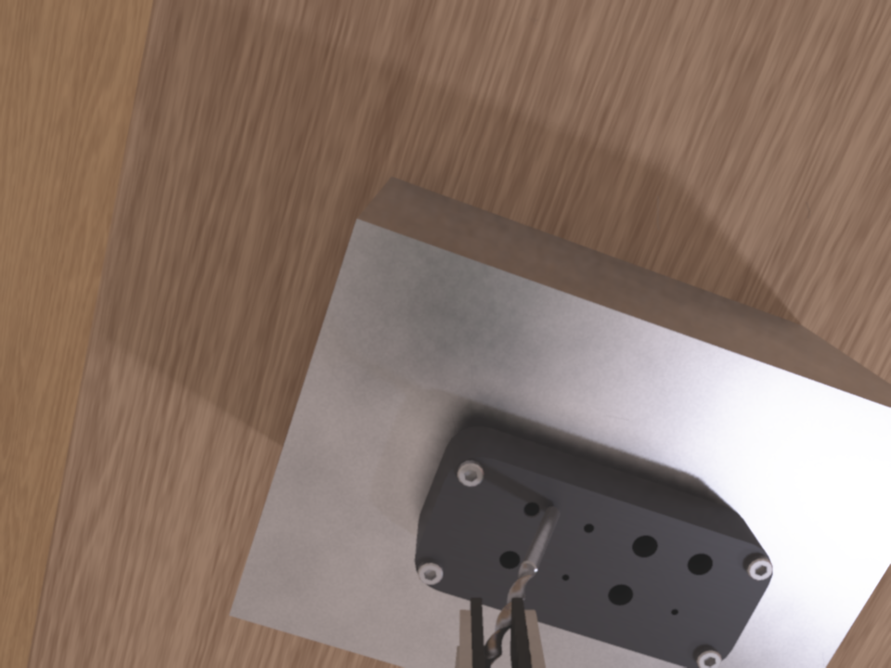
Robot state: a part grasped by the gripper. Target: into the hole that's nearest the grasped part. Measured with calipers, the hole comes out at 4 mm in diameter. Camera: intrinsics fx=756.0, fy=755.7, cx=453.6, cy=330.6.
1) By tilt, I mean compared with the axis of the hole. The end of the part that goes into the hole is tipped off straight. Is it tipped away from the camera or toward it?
away

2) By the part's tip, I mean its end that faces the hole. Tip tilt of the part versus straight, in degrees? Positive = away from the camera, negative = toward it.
+6°

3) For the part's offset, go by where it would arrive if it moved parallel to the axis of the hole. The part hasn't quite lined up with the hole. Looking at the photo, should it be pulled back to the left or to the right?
It should be pulled back to the left.

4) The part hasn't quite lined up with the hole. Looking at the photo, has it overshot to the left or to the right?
It has overshot to the right.

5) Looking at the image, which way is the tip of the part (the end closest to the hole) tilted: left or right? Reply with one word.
right

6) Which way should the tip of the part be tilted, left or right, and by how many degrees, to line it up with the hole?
Left, 18 degrees
